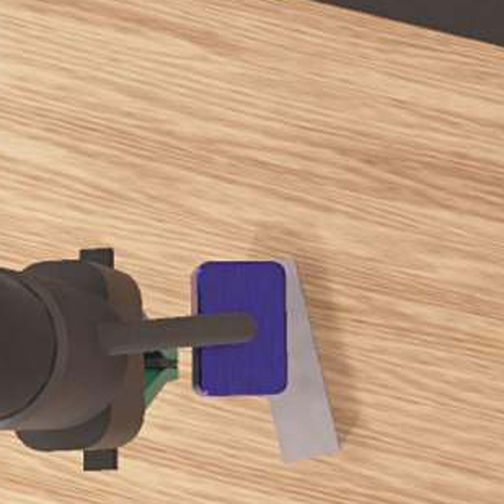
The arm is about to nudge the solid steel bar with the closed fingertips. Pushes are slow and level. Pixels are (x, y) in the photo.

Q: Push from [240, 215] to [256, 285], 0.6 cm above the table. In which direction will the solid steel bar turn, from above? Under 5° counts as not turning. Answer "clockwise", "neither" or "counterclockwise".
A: neither
